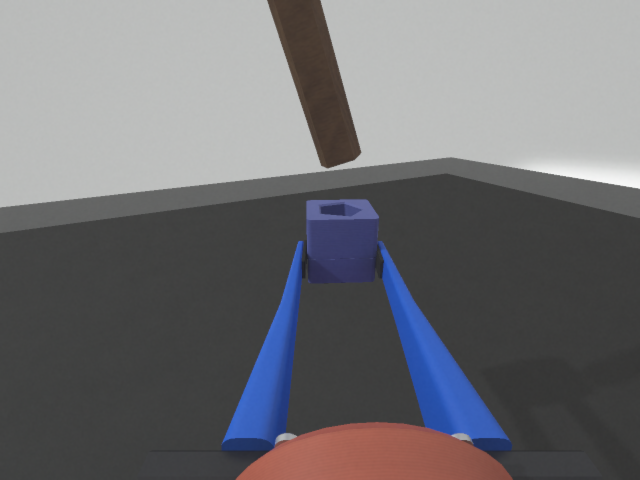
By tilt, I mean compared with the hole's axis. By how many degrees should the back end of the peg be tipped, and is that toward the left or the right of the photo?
17.9°, toward the right.

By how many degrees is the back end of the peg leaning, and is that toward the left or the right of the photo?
17.9°, toward the left.

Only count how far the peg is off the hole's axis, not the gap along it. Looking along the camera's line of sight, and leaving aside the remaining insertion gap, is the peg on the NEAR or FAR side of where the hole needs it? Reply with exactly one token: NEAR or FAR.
NEAR
